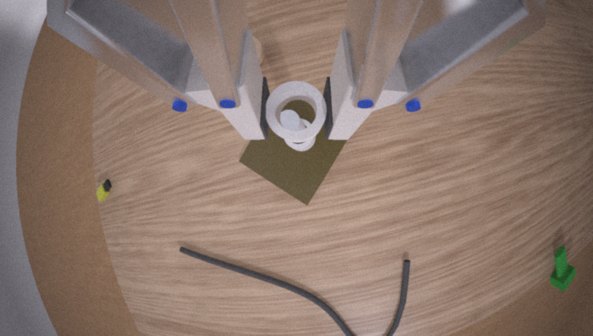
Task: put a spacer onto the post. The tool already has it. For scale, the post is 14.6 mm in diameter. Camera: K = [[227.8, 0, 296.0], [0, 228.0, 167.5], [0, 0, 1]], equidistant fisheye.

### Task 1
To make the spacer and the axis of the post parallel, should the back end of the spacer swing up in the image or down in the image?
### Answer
up
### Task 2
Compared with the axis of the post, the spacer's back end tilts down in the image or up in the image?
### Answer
down
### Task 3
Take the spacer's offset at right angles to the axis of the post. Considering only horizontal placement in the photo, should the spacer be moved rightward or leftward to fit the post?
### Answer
It should be moved leftward.
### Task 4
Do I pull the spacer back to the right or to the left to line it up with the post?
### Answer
left
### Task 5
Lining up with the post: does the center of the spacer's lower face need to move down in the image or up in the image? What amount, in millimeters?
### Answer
5 mm up
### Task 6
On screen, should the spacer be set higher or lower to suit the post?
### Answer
higher
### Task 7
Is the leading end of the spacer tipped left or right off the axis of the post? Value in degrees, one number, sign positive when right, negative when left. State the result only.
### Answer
-6
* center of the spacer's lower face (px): (297, 116)
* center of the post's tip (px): (287, 121)
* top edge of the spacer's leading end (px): (297, 92)
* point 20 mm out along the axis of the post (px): (280, 112)
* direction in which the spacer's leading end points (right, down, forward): [0.06, -0.07, 1.00]
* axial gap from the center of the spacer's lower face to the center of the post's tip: 29 mm
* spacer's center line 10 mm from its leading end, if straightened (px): (294, 111)
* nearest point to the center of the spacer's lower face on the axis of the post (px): (276, 108)
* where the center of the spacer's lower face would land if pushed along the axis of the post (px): (305, 128)
